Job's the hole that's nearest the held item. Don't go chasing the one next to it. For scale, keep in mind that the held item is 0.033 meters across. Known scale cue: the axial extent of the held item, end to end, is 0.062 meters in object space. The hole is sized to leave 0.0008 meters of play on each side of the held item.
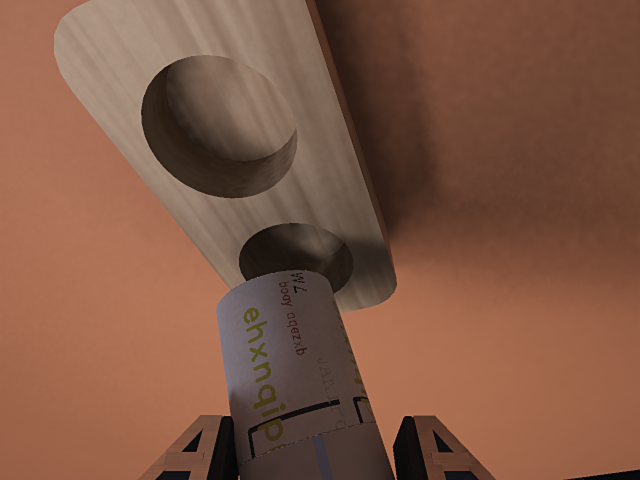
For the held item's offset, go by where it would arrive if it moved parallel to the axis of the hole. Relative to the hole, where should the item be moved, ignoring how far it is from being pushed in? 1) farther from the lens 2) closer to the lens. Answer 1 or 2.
2
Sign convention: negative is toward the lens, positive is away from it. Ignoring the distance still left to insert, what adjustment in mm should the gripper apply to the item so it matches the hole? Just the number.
-3.2
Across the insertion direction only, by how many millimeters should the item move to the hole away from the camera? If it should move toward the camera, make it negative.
-3.2 mm
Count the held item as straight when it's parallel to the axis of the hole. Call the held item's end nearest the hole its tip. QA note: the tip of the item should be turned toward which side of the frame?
Right
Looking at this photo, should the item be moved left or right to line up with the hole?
It should be moved right.
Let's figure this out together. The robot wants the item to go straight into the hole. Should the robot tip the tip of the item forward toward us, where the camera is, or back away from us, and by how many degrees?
Back away from us, 12 degrees.
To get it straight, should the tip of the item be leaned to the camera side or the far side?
Lean it 12° to the far side.
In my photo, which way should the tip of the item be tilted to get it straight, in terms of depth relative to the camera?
Away from the camera
